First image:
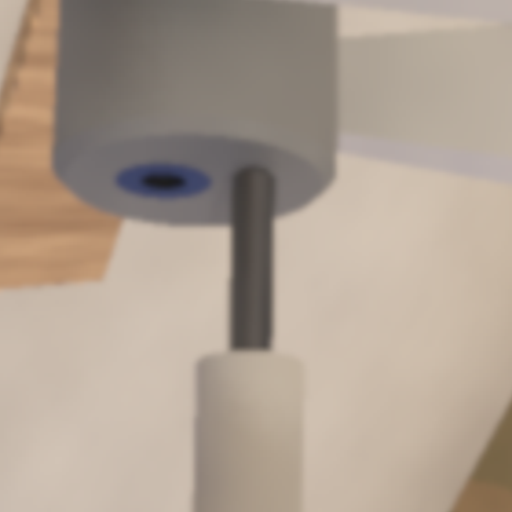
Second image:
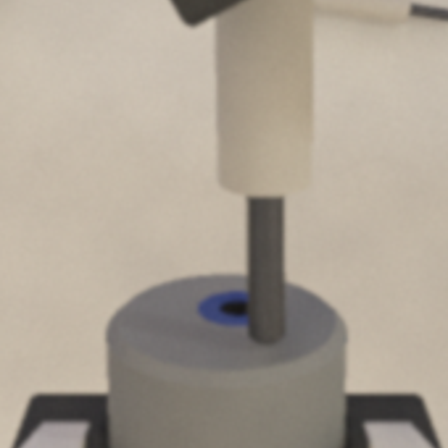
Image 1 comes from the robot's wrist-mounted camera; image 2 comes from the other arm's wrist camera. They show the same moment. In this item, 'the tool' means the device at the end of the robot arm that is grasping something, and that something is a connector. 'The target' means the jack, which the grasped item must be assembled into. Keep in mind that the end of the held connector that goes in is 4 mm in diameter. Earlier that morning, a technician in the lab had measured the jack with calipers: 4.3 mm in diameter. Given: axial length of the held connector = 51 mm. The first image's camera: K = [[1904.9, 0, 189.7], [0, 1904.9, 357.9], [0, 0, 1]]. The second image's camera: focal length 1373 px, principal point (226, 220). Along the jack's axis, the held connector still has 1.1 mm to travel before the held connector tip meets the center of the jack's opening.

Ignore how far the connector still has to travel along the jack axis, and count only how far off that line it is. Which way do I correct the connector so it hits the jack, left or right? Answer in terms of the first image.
left
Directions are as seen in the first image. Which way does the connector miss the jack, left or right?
right
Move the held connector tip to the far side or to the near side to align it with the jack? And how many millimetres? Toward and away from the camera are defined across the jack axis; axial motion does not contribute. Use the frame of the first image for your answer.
far side, 5.6 mm
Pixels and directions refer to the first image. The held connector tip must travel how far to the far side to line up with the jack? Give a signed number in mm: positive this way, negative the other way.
5.6
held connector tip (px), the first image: (253, 172)
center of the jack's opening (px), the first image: (163, 181)
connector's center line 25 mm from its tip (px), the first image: (249, 442)
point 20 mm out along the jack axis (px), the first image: (156, 387)
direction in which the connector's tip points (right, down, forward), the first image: [0.02, -0.97, 0.25]
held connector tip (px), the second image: (266, 338)
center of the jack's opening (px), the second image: (238, 308)
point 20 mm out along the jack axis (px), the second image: (238, 141)
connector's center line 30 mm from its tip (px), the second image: (264, 65)
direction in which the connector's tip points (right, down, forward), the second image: [0.02, 0.93, 0.37]
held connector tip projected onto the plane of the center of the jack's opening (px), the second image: (266, 347)
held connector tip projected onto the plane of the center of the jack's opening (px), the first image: (253, 161)
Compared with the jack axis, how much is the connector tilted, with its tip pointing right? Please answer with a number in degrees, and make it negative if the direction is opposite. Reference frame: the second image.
1
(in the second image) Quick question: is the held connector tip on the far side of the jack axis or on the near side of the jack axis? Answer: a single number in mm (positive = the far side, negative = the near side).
-9.5
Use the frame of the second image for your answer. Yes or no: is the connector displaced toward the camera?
Yes
